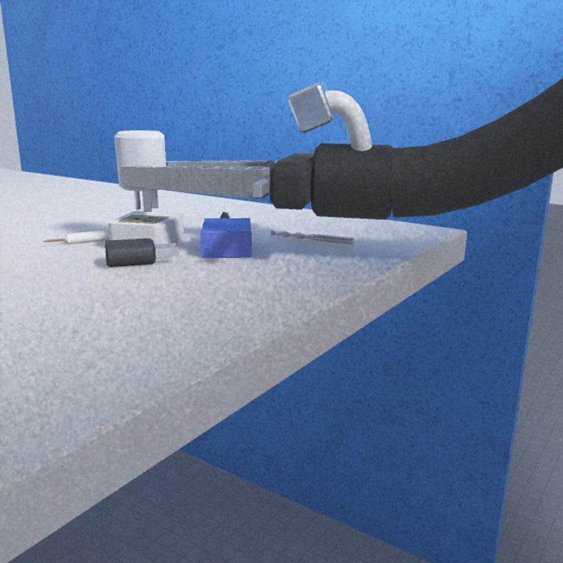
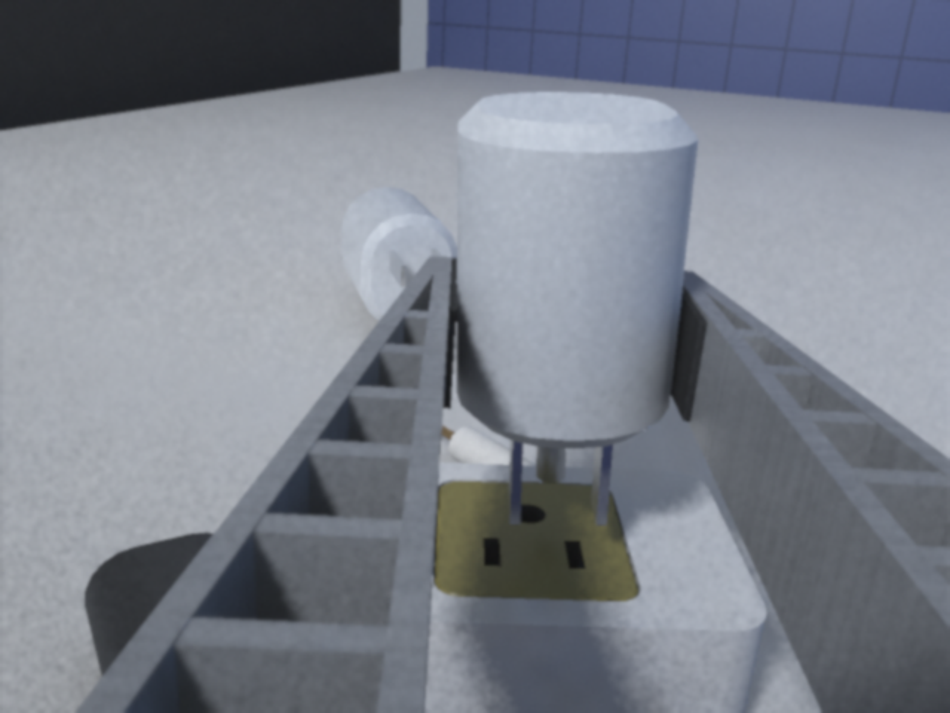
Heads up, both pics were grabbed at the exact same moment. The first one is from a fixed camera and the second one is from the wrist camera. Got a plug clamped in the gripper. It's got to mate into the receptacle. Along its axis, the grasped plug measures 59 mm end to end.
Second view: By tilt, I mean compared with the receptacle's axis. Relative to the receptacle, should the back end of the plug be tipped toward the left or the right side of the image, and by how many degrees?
Toward the right side, 2 degrees
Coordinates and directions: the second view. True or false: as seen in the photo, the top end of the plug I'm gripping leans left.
True
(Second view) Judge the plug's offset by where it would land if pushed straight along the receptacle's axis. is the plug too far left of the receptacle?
no
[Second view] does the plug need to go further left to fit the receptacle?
yes
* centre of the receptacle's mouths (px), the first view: [144, 219]
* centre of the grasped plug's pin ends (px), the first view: [145, 209]
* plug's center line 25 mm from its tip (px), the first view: [142, 177]
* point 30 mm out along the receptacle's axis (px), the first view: [141, 180]
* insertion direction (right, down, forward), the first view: [-0.01, 0.95, 0.31]
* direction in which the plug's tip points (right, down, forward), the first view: [0.00, 0.94, 0.34]
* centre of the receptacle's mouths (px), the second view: [531, 534]
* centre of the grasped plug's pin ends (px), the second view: [553, 497]
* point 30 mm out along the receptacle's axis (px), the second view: [546, 359]
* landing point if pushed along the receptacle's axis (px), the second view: [549, 534]
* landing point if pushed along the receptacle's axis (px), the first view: [145, 218]
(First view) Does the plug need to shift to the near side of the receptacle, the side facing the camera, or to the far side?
near
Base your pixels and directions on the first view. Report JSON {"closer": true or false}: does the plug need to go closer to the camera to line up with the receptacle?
{"closer": true}
